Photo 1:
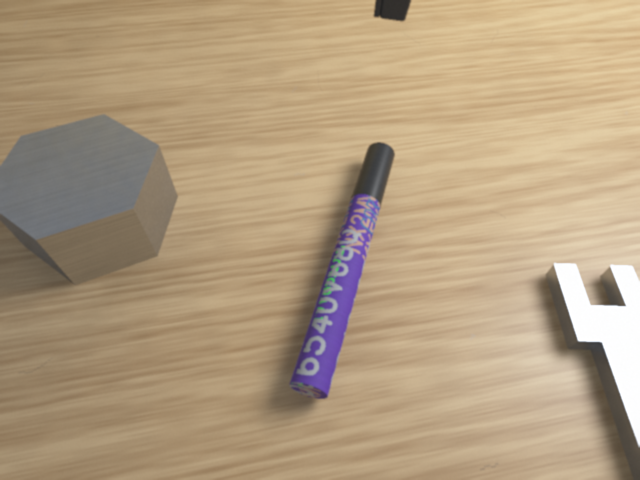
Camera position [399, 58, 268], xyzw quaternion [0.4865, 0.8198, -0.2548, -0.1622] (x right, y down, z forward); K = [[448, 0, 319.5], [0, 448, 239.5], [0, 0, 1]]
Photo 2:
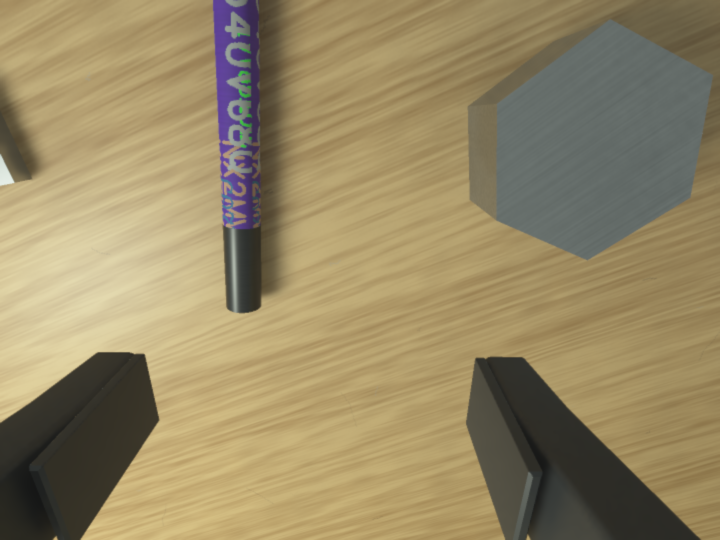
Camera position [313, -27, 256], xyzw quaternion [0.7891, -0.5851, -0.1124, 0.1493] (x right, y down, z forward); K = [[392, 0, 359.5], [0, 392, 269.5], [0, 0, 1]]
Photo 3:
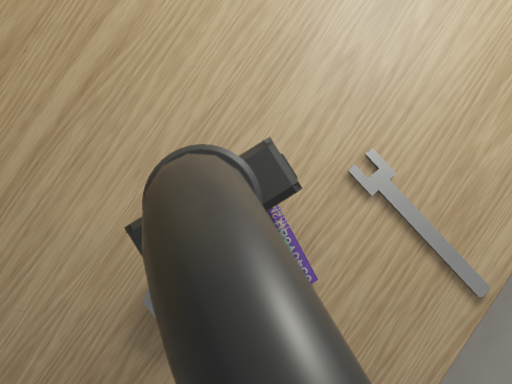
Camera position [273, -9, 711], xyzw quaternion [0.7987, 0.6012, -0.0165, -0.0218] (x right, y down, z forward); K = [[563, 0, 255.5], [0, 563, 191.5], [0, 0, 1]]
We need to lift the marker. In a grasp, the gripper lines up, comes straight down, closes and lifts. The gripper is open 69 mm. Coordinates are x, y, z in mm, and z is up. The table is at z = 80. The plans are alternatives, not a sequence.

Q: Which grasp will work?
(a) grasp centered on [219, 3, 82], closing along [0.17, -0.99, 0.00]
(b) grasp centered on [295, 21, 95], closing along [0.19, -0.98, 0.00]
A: (a)

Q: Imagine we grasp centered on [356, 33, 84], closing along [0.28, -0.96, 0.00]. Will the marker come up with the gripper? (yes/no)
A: yes

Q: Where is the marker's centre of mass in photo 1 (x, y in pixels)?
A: [351, 250]

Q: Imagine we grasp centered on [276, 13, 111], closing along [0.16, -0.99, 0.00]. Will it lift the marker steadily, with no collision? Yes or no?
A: No

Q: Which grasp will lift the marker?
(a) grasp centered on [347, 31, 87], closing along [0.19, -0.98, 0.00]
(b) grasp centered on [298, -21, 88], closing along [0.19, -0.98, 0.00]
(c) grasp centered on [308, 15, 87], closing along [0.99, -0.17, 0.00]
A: (a)

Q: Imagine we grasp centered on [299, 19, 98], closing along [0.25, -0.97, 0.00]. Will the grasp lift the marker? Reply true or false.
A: false

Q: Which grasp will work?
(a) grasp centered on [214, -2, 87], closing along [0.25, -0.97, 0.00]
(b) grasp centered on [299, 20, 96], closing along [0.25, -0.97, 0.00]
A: (a)

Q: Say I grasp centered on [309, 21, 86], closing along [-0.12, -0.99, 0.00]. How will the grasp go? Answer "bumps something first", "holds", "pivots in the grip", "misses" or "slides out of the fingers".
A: holds

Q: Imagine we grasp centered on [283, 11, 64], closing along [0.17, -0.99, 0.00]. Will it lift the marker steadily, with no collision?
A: No
